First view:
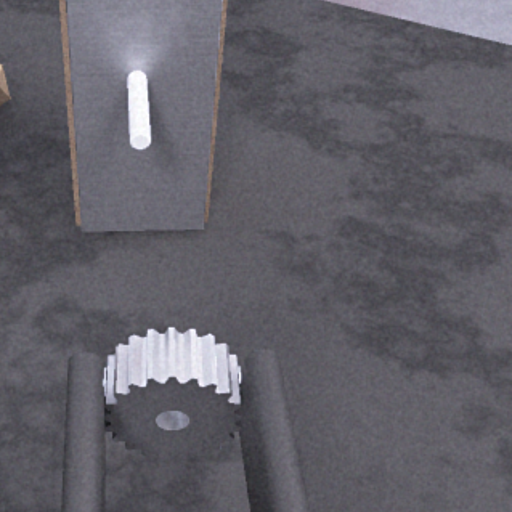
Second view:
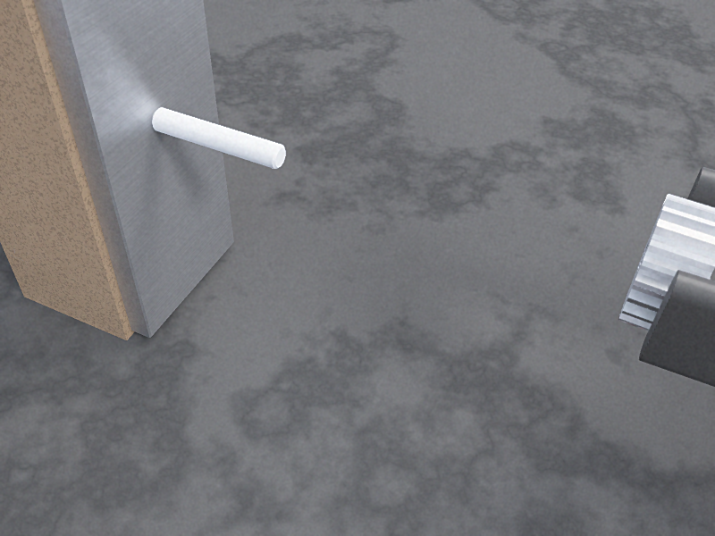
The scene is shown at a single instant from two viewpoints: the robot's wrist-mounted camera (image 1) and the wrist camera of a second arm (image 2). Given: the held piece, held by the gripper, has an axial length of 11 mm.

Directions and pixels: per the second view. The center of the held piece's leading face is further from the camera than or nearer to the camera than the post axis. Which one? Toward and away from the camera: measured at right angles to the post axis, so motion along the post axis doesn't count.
further

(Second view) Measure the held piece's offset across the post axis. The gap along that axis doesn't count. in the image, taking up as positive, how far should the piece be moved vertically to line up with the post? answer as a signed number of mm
-2.7 mm

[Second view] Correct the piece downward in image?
Yes

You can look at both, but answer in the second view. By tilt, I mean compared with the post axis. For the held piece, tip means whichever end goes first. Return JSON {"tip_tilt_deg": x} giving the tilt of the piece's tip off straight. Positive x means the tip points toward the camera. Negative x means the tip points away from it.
{"tip_tilt_deg": -2.0}

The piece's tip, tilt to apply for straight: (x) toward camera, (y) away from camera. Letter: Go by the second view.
x

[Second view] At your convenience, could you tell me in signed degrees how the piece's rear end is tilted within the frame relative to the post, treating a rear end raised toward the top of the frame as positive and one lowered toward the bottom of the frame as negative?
-1.6°

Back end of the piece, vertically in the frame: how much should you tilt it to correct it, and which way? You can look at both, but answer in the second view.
1.6°, up
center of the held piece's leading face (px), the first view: (171, 372)
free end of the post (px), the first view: (140, 142)
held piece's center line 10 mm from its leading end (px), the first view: (172, 414)
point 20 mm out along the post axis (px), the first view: (142, 188)
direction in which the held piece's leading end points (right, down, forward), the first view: [0.04, -0.72, 0.69]
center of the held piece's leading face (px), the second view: (642, 257)
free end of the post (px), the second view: (280, 157)
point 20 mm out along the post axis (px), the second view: (361, 183)
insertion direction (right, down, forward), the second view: [-0.90, -0.32, 0.29]
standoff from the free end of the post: 78.8 mm
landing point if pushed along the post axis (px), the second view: (288, 147)
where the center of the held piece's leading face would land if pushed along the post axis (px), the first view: (154, 141)

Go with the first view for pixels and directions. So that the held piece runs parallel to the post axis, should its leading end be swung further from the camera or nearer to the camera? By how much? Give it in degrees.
nearer, 0.2 deg
